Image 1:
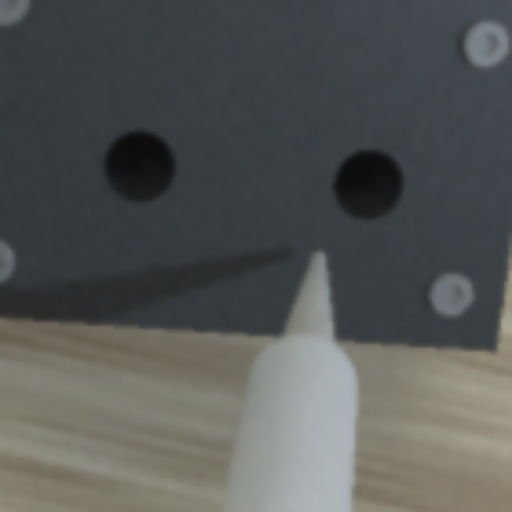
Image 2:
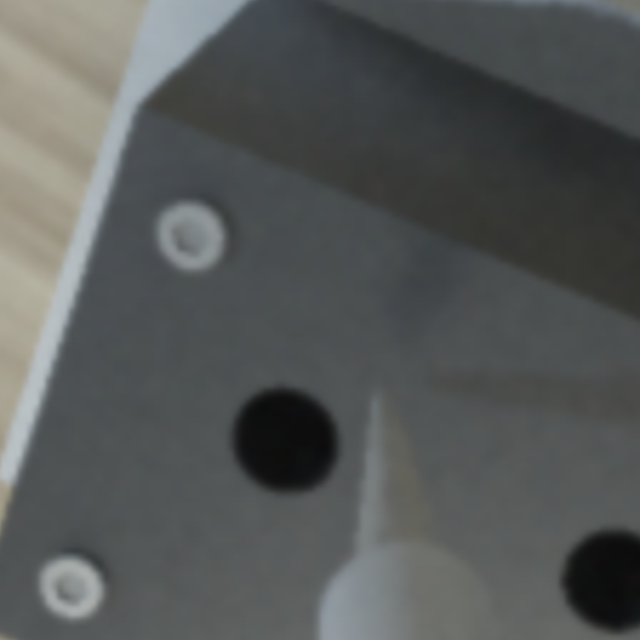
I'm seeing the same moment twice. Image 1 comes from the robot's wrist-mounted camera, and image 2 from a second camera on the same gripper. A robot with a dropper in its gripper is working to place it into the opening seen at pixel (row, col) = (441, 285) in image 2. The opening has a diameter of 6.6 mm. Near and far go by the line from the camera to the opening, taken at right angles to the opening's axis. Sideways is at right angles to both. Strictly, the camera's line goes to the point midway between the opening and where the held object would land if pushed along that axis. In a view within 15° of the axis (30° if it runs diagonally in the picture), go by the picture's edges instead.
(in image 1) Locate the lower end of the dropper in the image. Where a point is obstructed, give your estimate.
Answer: (319, 257)
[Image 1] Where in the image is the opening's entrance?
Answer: (368, 185)
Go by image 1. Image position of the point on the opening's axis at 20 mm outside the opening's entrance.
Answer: (408, 229)
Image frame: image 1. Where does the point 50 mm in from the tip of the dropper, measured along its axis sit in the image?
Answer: (294, 446)
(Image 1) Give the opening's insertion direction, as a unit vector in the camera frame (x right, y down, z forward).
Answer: [-0.11, -0.39, 0.91]
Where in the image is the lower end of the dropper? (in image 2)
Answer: (382, 397)
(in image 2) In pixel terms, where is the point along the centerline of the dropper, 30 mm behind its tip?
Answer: (401, 574)
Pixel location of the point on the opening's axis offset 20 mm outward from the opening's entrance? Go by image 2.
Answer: (219, 550)
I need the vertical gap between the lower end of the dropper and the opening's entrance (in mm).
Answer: 4.1 mm
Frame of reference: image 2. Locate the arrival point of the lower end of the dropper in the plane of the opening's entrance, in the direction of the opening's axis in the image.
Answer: (393, 377)
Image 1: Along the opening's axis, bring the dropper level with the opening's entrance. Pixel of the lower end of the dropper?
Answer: (312, 247)
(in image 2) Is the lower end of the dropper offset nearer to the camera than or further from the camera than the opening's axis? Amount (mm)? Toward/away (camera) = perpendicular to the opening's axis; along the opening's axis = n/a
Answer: Nearer, 6.8 mm
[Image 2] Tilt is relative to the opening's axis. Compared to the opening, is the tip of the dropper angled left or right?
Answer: Left.
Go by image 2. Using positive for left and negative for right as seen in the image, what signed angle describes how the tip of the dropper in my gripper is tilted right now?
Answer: 9°
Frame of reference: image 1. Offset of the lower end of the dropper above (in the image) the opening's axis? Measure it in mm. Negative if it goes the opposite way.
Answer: -5.7
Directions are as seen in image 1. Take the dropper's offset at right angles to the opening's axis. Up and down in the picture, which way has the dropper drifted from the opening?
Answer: Down
